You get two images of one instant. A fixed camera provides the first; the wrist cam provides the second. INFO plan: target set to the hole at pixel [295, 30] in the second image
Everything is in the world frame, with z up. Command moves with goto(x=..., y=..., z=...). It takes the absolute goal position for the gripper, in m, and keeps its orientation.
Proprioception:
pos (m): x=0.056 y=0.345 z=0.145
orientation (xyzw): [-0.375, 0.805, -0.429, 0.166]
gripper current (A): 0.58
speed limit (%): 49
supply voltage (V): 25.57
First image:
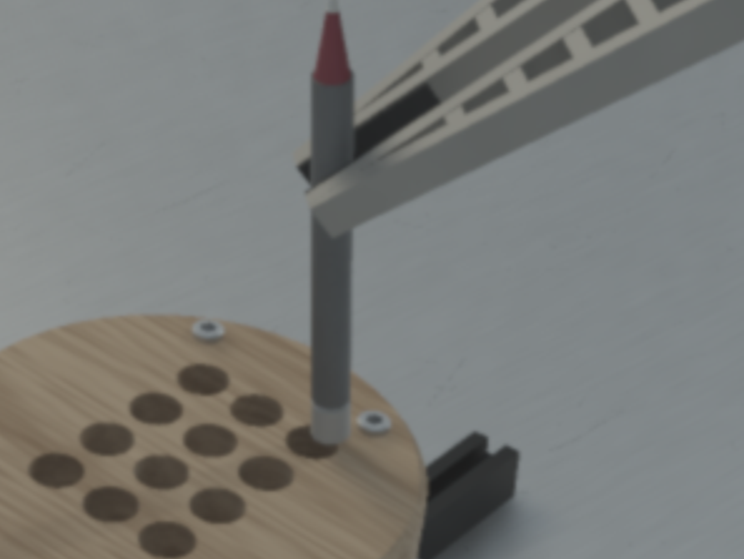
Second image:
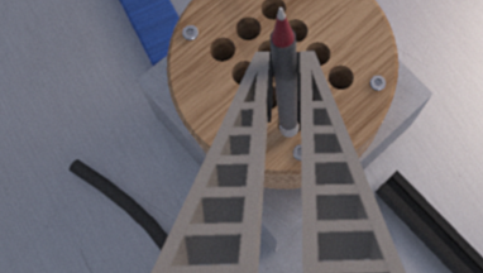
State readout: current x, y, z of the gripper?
x=0.056 y=0.345 z=0.145
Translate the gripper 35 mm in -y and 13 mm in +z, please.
goto(x=0.056, y=0.310, z=0.158)
